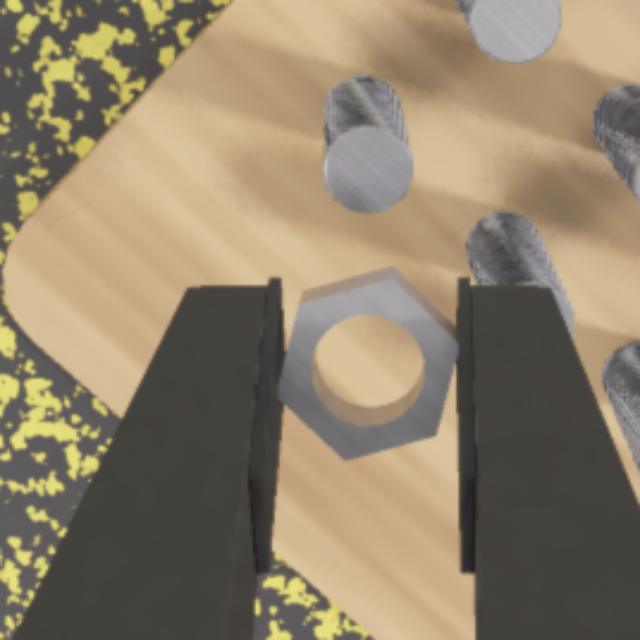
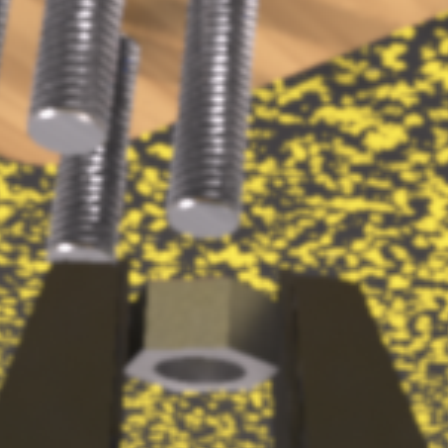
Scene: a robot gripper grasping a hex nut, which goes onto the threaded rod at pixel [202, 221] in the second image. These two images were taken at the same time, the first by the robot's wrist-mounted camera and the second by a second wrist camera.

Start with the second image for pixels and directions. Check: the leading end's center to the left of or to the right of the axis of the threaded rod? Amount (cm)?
right, 0.07 cm
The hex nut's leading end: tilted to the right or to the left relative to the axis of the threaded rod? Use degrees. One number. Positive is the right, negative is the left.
-2
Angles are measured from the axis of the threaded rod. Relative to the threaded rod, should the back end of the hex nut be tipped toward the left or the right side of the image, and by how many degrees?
Toward the left side, 2 degrees
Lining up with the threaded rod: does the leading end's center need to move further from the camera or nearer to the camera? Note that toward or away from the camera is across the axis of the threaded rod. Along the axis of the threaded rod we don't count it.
further
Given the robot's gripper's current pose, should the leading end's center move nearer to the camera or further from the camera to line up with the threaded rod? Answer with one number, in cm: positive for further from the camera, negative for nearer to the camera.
+1.18
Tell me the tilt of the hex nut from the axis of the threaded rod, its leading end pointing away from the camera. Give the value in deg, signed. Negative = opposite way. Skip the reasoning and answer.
-6
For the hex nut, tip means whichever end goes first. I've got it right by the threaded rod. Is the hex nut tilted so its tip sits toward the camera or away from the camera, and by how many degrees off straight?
Tip toward the camera, 6°
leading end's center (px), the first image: [370, 353]
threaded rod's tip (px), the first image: [368, 171]
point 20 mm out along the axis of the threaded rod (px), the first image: [373, 224]
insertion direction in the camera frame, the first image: [-0.05, -0.27, 0.96]
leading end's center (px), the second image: [203, 301]
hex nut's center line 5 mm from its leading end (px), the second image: [200, 352]
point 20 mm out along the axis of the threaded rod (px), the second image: [186, 398]
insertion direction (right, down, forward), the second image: [0.08, -0.91, 0.40]
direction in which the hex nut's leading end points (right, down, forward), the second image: [0.04, -0.95, 0.31]
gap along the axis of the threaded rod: 1.49 cm
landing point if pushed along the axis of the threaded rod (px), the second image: [215, 164]
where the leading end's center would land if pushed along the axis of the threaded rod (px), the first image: [367, 303]
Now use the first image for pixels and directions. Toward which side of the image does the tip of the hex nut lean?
Right
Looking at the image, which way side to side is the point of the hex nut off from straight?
Right
